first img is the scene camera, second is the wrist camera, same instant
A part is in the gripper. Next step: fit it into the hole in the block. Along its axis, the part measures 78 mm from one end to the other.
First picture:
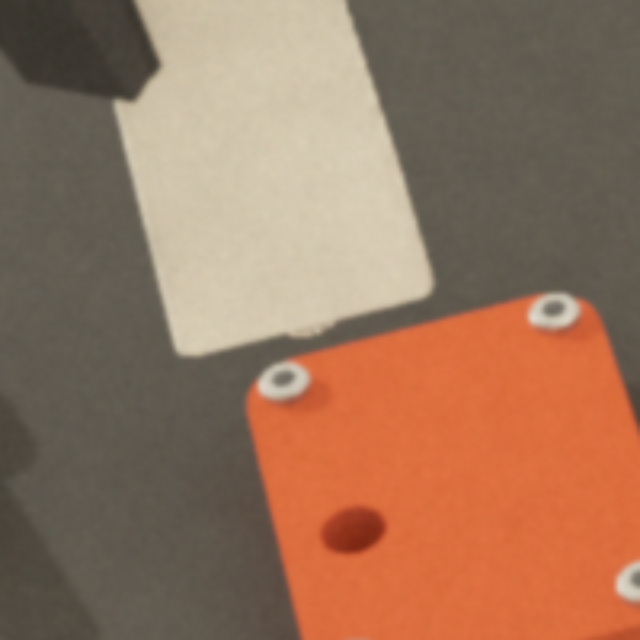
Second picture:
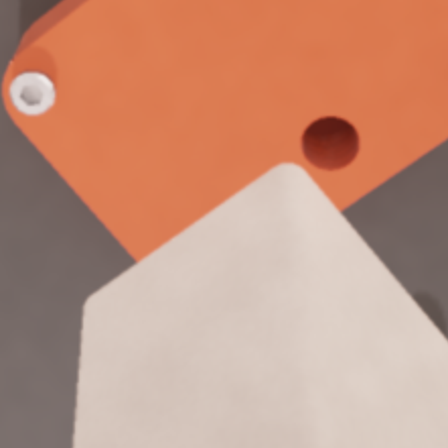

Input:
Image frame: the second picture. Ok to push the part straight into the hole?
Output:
Not yet. Move the part 11.1 mm right and 4.5 mm toward the camera. Then slide it straight in.
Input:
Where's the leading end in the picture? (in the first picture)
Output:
[307, 316]
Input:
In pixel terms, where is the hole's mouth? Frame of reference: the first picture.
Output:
[353, 530]
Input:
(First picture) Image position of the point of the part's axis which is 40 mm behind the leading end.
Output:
[234, 64]
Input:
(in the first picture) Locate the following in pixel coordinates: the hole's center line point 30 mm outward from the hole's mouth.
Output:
[302, 359]
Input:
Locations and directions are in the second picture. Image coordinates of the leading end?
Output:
[263, 276]
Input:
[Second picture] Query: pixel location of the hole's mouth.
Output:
[330, 143]
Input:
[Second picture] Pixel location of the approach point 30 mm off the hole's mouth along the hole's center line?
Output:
[353, 251]
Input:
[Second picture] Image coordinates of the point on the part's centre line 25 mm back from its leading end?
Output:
[271, 406]
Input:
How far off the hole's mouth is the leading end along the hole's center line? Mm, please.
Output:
26.1 mm
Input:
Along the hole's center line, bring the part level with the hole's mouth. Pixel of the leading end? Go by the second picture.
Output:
[257, 180]
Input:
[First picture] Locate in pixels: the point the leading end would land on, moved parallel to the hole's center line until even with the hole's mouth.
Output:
[351, 464]
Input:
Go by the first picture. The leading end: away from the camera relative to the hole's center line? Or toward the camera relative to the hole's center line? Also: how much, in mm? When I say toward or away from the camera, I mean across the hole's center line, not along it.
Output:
away, 11.8 mm
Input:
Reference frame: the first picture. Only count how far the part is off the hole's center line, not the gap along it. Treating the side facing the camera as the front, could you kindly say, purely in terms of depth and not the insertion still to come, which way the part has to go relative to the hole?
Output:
Toward the front
